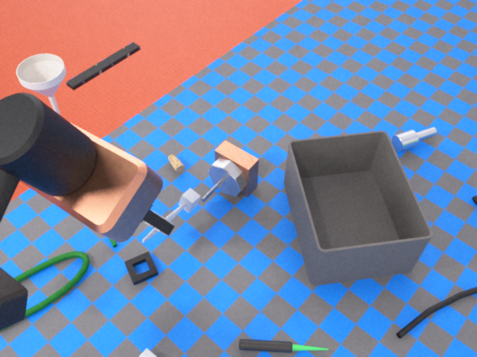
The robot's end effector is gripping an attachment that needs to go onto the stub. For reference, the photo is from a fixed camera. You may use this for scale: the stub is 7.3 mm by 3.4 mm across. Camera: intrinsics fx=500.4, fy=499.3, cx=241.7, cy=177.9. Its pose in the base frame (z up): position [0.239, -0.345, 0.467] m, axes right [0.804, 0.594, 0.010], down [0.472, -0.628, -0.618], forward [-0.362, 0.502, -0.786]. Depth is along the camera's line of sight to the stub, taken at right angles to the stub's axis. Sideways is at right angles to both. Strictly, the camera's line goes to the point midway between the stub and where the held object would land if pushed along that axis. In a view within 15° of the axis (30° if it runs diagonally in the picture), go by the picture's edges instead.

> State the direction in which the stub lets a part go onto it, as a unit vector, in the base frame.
[0.00, 1.00, 0.00]
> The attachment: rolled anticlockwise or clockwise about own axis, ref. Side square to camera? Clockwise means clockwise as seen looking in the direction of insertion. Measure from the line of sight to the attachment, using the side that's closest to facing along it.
anticlockwise
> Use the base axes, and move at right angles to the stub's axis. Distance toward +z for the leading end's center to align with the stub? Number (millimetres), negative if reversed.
-0.1
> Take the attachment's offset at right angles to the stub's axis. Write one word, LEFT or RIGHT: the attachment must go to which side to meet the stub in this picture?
RIGHT
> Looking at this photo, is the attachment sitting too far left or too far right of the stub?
It's sitting too far left.
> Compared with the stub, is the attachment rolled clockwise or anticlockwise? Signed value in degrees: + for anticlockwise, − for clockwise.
-13
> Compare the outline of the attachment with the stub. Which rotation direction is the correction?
Counterclockwise
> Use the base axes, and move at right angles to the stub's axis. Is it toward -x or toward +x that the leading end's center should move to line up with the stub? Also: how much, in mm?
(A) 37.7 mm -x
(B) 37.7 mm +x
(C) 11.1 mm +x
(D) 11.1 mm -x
C
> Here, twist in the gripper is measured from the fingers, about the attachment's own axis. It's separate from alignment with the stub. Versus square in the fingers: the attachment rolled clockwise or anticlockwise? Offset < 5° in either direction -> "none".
clockwise
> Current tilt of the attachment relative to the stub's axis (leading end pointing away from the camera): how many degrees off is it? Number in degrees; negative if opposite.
11
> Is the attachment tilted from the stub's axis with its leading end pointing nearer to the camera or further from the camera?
further
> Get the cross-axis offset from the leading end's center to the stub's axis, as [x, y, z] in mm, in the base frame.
[11.1, 0.0, -0.1]
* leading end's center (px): (193, 196)
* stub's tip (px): (202, 200)
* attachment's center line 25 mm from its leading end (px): (178, 209)
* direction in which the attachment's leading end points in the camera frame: [0.55, -0.52, 0.65]
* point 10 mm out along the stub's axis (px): (197, 206)
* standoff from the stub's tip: 2.2 mm
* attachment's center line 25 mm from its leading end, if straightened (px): (178, 212)
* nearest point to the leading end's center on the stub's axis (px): (201, 201)
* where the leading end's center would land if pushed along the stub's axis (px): (194, 195)
